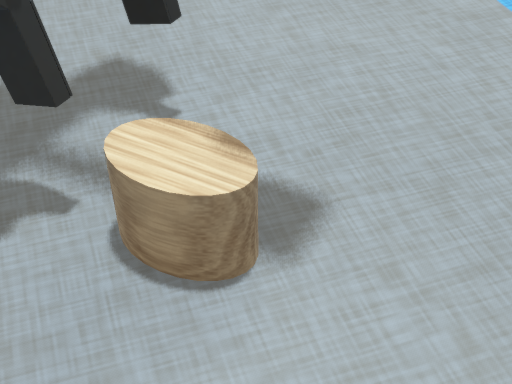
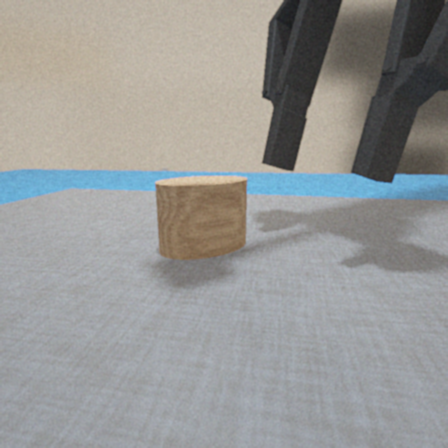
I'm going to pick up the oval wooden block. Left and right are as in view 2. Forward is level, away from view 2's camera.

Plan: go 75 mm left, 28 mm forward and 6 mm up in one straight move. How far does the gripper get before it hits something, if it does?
All the way
